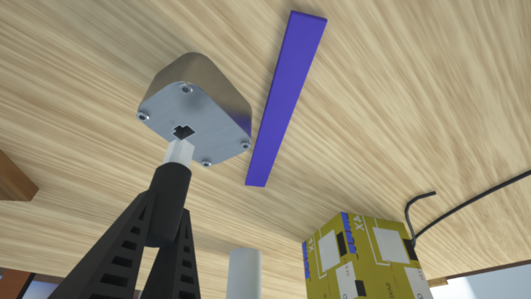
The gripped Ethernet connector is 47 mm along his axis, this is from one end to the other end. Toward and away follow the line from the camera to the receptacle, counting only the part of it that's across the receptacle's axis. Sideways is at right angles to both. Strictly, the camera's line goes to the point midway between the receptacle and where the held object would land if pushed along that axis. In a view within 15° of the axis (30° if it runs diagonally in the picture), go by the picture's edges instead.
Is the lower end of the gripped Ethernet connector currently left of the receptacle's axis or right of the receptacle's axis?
Right

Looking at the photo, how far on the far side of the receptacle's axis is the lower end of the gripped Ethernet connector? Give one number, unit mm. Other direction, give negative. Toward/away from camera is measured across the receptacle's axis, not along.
-7.9

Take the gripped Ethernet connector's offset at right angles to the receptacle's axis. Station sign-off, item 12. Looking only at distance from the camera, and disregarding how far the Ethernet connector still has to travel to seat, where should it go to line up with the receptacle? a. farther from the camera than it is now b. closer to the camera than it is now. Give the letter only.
a

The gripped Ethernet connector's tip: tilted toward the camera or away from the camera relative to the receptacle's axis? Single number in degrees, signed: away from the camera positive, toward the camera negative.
-2.1

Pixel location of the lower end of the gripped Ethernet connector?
(181, 146)

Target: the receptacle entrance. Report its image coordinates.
(184, 132)

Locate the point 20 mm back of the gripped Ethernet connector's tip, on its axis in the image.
(171, 180)

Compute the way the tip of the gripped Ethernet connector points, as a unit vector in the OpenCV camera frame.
[0.00, -0.76, 0.65]

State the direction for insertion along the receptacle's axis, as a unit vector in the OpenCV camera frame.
[-0.02, -0.74, 0.68]

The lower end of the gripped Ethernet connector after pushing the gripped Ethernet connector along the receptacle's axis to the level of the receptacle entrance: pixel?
(188, 123)

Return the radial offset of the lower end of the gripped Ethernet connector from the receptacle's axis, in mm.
8.0
